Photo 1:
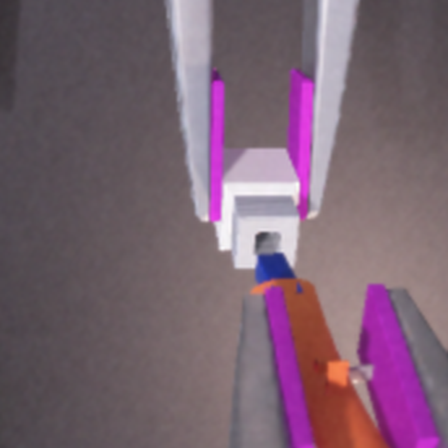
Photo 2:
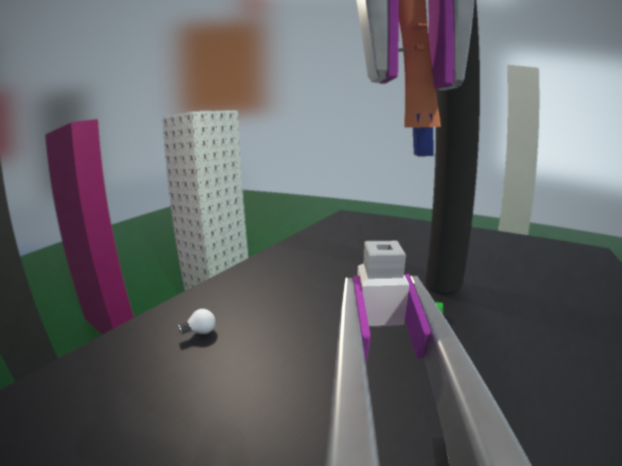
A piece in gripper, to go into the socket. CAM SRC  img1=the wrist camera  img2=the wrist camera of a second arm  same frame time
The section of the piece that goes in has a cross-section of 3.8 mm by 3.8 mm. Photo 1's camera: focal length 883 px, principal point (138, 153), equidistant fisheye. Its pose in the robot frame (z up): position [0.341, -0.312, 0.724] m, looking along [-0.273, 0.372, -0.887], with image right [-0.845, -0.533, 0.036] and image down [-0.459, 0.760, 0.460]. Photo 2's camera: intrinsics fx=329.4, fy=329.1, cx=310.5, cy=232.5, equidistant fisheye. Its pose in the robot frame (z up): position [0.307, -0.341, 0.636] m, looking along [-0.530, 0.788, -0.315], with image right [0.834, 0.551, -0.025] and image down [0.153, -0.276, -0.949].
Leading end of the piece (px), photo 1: (269, 265)
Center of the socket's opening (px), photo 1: (267, 243)
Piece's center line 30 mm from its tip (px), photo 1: (337, 415)
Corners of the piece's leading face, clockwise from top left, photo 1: (256, 254), (284, 251), (282, 276), (254, 279)
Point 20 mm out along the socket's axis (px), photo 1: (288, 315)
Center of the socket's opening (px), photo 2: (384, 247)
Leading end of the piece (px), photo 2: (423, 155)
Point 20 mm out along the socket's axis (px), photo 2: (387, 177)
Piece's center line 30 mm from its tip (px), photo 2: (413, 24)
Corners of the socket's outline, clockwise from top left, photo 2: (375, 244), (390, 244), (393, 249), (378, 250)
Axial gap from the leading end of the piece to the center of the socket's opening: 27.7 mm
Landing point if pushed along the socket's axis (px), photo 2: (415, 267)
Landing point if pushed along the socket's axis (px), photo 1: (241, 168)

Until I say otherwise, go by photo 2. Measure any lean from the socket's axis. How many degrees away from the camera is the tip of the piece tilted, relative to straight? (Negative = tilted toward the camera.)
3°

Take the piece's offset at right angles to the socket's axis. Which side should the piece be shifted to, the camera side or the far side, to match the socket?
The far side, 12.4 mm.

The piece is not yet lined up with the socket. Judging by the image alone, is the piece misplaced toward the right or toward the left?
Toward the right

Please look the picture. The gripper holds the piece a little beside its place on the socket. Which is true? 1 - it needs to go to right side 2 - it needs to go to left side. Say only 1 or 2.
2

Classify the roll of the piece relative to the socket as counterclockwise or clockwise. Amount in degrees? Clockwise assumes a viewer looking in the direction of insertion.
Unclear from this view: probably between 5° clockwise and 23° counterclockwise. I'd look again from closer, or from another side.

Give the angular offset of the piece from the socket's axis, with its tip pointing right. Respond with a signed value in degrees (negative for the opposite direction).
4

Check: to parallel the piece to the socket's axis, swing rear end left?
No

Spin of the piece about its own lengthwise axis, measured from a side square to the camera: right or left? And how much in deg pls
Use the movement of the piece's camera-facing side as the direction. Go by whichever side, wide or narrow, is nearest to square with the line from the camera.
Can't tell exactly from this view: somewhere between 11° right and 39° right. A closer look or another angle would help.

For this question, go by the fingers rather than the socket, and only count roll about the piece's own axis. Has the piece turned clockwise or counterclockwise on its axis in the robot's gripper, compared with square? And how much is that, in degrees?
Unclear from this view: probably between 17° clockwise and 12° counterclockwise. A closer look or another angle would help.

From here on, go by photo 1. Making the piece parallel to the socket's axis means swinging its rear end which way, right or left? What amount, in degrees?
Left, 5°

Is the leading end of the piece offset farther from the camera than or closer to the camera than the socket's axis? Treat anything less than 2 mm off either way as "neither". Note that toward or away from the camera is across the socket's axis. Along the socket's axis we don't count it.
Closer
